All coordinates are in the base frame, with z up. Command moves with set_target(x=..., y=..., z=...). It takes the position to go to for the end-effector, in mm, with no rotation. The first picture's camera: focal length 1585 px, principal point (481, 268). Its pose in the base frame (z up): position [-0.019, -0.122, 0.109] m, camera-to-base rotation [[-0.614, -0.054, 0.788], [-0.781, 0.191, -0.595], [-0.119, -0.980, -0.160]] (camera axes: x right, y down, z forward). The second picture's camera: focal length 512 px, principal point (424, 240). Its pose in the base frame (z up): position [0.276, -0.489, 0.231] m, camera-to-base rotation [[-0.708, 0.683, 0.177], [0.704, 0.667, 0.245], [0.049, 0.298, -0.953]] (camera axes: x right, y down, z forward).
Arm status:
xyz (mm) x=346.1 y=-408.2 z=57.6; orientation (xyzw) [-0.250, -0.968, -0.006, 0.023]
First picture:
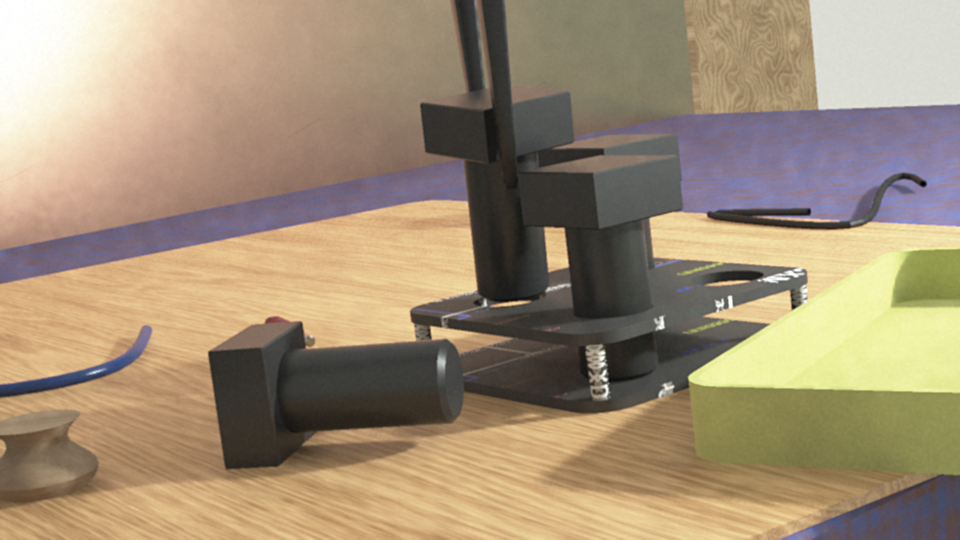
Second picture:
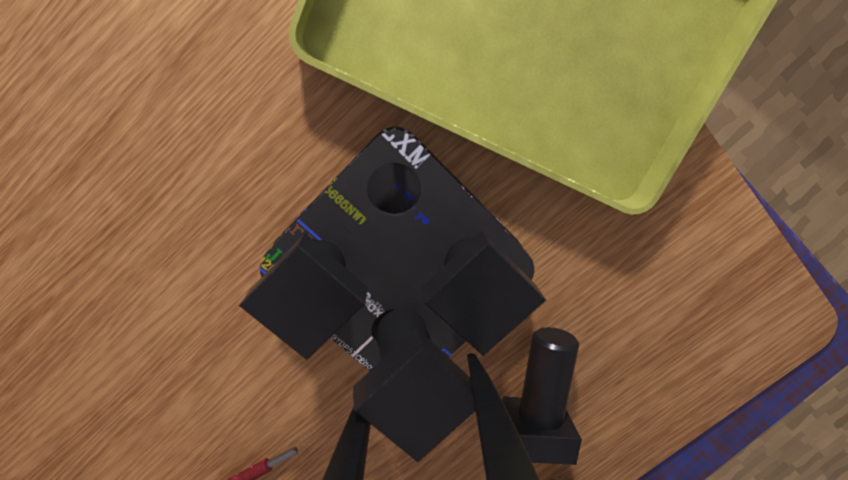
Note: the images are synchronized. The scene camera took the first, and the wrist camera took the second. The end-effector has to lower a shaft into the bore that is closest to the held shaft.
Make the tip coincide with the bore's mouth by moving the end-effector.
set_target(x=349.0, y=-408.7, z=55.6)

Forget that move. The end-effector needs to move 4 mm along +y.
set_target(x=346.1, y=-404.2, z=57.6)
